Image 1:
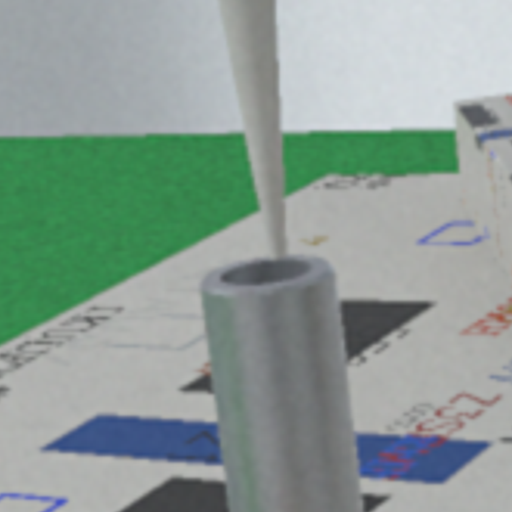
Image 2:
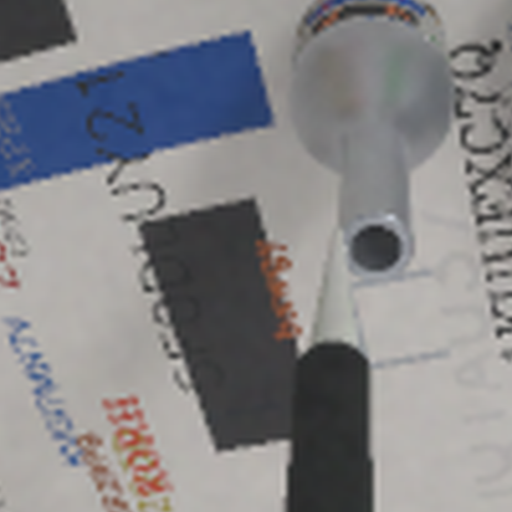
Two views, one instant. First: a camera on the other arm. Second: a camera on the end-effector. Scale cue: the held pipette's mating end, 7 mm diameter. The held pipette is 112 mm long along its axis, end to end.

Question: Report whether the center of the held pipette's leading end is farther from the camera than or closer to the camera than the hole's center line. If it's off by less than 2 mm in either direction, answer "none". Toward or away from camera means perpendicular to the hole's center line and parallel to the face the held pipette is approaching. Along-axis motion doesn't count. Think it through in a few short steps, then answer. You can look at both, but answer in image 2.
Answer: Image 2: leading end at [337, 232], hole at [375, 248]
Image 1: leading end at [278, 256], hole at [266, 272]
Let g be the gap along the axis, d the offset away from image 2's camera, and s the offset to the right in image 2
s ≈ -5.8 mm
In image 2 it looks -2.6 mm out along the axis: 0.46 g + 0.89 d + 0.03 s = -2.6
In image 1 it looks 1.2 mm out along the axis: 0.97 g + 0.18 d + 0.17 s = 1.2
Solving: g = 3.1 mm, d = -4.3 mm
So: closer
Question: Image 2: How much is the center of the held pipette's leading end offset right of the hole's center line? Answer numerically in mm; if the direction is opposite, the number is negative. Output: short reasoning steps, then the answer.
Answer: Leading end at [337, 232], hole at [375, 248]
Gap along the axis ≈ 3.1 mm
Pushed straight in, it lands at [337, 222]
Its miss has a component of 38.3 px left
Scale that way ≈ 6.64 px/mm
Offset = 38.3 / 6.64 = 5.8 mm
So: -5.8
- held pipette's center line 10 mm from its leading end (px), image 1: [264, 138]
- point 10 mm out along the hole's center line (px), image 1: [252, 159]
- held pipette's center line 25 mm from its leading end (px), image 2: [334, 317]
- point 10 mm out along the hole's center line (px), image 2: [376, 280]
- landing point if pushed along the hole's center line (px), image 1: [282, 291]
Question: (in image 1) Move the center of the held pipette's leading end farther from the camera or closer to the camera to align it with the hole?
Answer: farther
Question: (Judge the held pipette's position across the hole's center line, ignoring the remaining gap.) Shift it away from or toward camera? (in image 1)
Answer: Away
